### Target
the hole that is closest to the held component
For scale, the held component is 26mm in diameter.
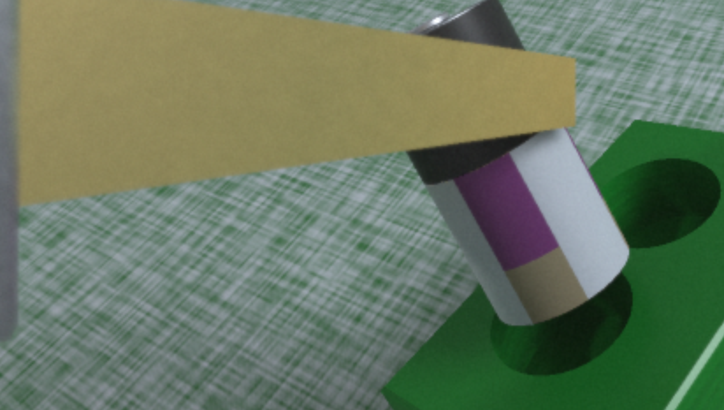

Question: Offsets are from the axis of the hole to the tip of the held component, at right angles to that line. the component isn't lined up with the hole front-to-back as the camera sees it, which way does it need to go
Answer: forward, toward the camera

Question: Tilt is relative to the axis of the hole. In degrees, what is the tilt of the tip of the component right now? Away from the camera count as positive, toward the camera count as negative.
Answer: -19°

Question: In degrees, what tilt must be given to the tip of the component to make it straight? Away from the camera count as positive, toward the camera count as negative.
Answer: +19°

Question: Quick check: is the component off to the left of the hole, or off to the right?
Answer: It's off to the right.

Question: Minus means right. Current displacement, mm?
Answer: -3.0 mm

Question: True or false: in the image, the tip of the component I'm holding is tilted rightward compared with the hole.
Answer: True

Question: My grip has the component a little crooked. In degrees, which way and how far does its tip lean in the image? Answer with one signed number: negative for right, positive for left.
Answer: -3°
